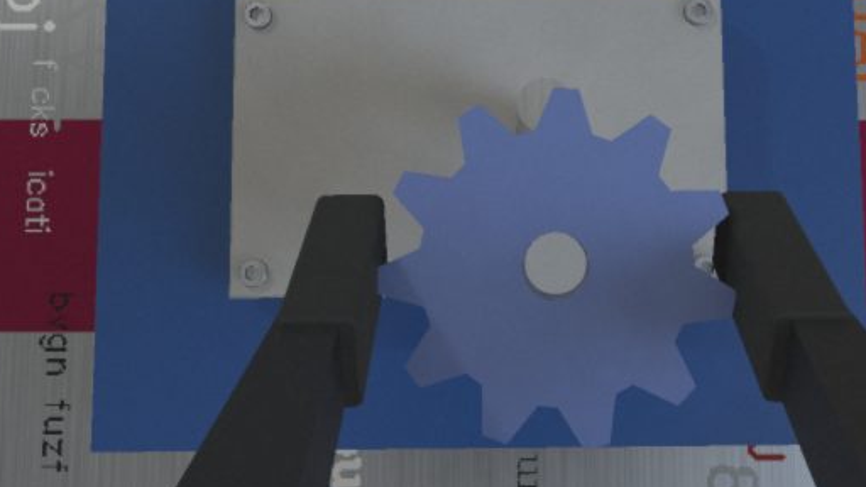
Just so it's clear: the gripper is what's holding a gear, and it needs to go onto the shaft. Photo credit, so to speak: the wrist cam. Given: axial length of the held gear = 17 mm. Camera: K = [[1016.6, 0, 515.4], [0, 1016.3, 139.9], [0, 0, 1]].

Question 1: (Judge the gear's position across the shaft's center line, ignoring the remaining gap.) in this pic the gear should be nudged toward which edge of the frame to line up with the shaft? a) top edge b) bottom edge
a

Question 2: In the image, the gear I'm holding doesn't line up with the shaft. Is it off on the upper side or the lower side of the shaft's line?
lower

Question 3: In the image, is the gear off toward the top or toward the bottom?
Bottom

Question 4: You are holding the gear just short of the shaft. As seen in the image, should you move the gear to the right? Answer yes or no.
No

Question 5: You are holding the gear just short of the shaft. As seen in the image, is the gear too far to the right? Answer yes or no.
Yes

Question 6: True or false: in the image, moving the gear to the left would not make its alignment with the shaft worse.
True

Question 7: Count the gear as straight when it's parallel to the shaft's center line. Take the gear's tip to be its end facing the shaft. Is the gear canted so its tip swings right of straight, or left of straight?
Right

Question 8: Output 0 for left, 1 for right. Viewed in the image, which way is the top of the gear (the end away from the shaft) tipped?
0

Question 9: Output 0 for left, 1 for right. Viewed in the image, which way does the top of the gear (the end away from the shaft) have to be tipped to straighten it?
1
